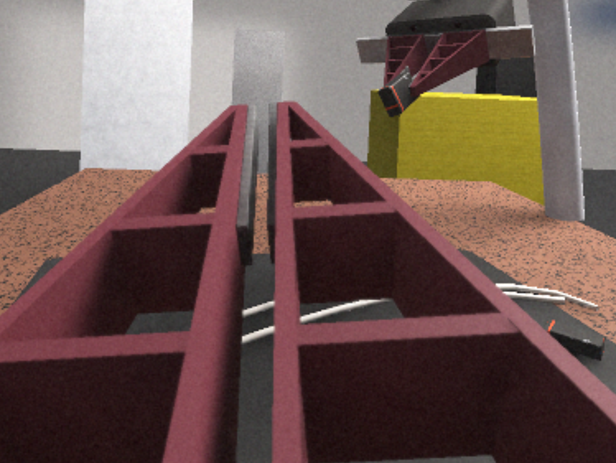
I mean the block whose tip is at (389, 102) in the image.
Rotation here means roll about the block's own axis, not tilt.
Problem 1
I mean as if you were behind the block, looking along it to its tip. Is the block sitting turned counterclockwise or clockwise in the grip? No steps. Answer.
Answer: clockwise
